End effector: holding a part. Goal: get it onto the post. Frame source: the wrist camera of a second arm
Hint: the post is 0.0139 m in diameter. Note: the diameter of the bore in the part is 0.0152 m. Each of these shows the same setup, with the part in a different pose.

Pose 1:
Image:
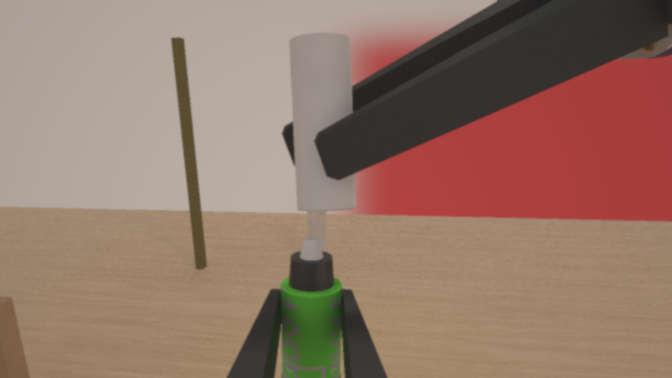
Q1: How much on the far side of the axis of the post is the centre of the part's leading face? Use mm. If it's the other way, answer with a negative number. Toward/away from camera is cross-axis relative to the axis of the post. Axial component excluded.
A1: 2.4
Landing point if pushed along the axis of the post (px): (326, 236)

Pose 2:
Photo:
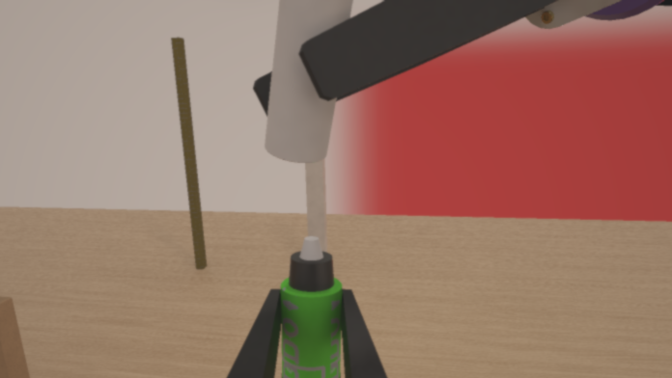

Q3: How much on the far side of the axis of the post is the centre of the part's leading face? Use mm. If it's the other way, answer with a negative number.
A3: -2.2
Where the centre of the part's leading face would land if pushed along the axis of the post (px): (296, 240)
